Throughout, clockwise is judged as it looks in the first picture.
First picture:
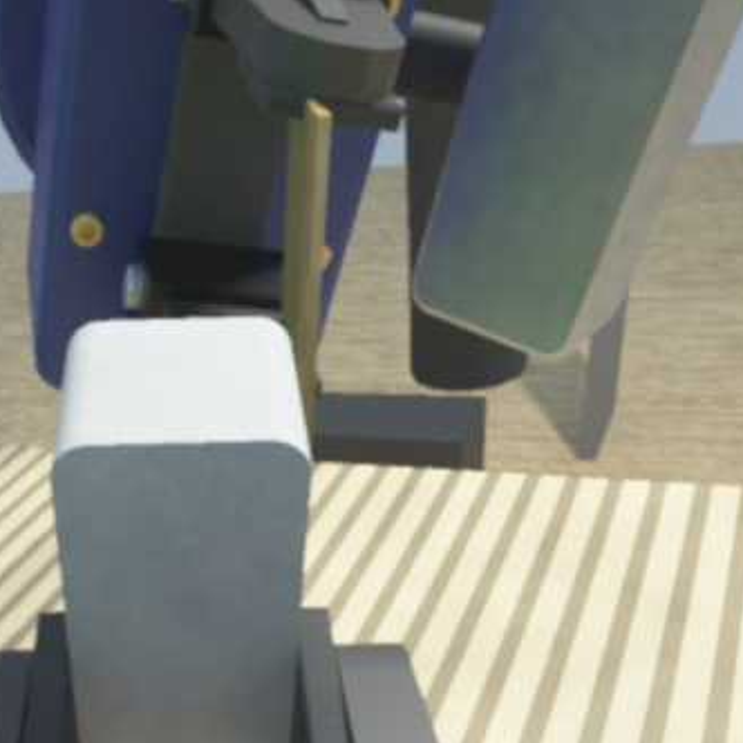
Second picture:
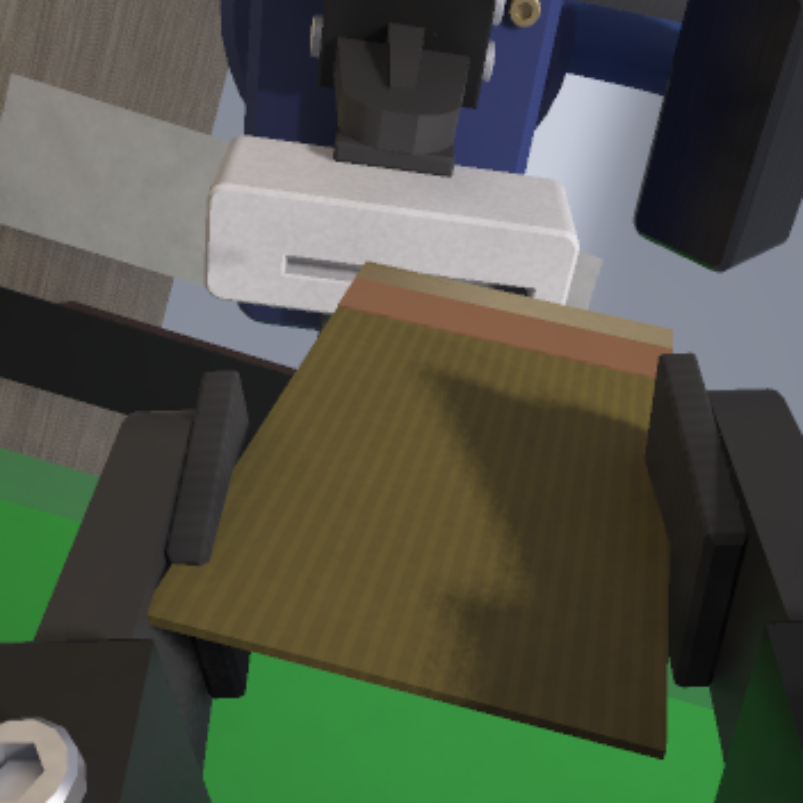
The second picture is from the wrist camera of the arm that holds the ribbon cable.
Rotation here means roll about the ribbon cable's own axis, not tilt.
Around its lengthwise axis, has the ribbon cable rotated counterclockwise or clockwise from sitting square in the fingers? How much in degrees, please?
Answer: 11.4° counterclockwise
